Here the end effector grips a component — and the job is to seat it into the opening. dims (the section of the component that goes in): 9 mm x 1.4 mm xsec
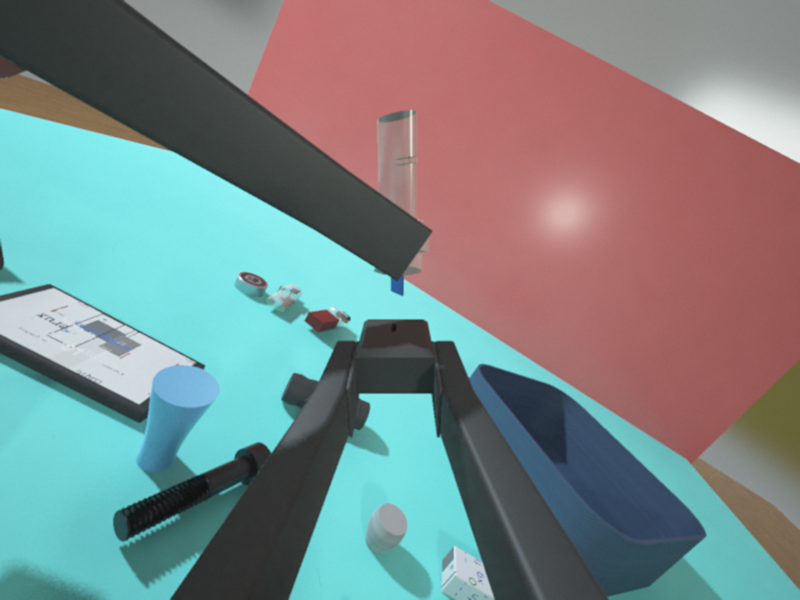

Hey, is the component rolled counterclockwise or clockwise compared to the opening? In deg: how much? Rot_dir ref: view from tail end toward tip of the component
30.6° counterclockwise

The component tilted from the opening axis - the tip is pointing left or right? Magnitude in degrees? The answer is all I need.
0.6° right

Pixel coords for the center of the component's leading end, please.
(398, 293)

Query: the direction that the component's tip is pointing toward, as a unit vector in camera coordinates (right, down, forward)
[0.01, 0.96, 0.28]

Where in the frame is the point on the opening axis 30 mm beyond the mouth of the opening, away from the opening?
(393, 249)

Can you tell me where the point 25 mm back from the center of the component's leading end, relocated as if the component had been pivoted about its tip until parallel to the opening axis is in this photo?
(397, 225)

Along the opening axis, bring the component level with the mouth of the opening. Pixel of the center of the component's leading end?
(398, 327)
